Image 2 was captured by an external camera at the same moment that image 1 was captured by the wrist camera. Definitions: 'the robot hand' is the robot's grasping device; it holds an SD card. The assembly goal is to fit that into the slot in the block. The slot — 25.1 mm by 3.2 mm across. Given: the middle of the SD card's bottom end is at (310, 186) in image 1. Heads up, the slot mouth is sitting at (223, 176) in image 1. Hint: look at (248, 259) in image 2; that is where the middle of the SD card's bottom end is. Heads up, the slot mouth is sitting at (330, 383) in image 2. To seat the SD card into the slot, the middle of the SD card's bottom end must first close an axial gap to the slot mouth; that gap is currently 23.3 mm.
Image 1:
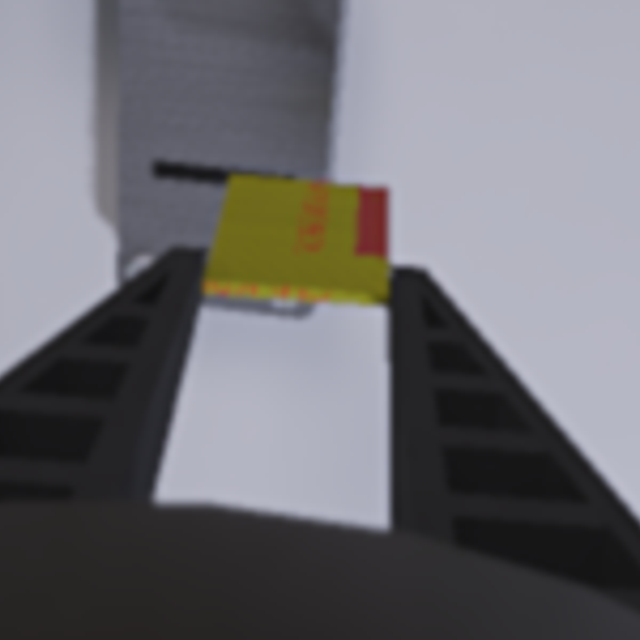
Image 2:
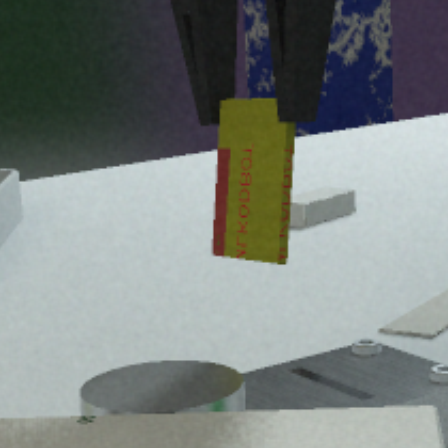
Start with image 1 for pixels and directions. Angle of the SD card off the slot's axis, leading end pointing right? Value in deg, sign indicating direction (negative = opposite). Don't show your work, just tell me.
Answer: -4
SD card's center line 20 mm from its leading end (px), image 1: (301, 250)
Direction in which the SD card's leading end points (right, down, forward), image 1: [0.04, -0.57, 0.82]
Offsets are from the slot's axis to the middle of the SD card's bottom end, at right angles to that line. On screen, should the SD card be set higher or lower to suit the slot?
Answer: lower
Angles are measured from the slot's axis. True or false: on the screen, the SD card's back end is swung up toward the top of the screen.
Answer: False
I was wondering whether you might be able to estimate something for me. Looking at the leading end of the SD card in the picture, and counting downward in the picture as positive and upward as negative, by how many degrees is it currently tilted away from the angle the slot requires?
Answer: -11°
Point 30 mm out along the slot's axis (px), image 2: (324, 234)
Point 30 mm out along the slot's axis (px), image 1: (184, 226)
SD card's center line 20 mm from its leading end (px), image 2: (254, 159)
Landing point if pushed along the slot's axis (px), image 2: (254, 370)
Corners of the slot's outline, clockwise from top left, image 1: (152, 159), (297, 176), (295, 194), (151, 177)
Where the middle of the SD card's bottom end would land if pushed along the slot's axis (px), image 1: (328, 151)
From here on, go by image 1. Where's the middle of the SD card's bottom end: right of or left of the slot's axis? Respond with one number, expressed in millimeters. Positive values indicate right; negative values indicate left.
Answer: 18.0
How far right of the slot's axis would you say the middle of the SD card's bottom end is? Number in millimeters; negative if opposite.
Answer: 18.0
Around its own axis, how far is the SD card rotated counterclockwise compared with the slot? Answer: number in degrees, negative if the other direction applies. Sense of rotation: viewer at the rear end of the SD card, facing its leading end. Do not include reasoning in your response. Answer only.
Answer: 0
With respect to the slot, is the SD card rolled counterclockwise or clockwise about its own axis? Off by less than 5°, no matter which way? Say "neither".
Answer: neither
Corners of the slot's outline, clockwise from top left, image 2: (287, 370), (300, 367), (376, 396), (363, 400)
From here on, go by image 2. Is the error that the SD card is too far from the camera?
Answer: Yes
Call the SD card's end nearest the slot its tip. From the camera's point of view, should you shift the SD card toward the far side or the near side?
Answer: The near side
